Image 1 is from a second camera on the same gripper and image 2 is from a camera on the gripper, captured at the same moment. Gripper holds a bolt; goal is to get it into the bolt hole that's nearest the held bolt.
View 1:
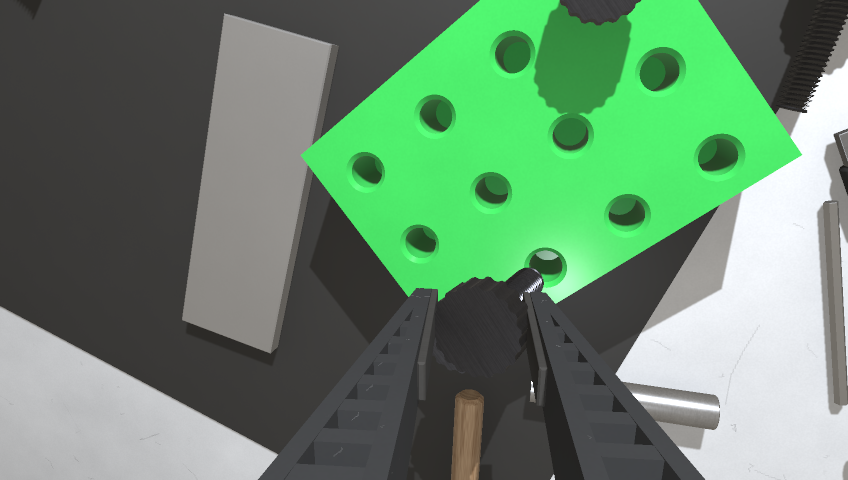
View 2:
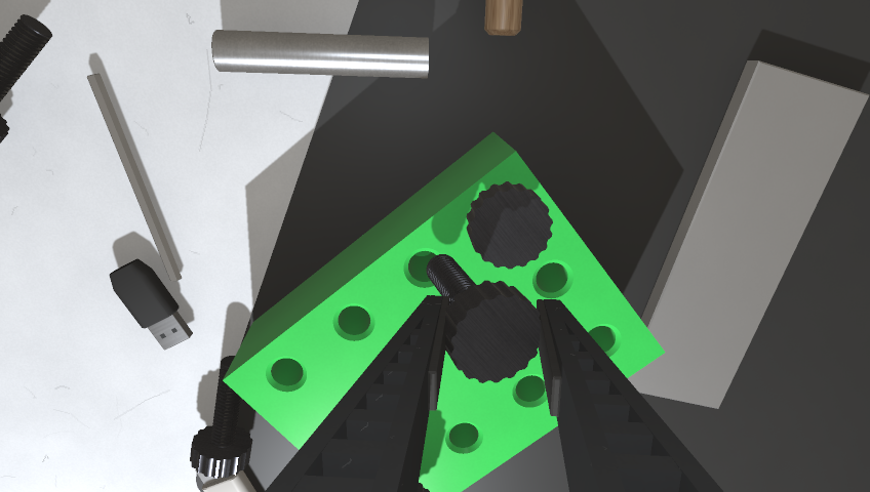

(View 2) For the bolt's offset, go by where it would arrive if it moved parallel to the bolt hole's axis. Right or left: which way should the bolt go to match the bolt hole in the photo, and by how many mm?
Left, 5.0 mm

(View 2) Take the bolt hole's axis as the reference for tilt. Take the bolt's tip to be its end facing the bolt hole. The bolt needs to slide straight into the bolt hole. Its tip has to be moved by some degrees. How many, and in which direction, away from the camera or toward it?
4 degrees, away from the camera.

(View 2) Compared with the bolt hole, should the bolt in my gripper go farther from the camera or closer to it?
It should go farther from the camera.

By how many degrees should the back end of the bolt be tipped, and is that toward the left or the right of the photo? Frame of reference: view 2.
13°, toward the left.
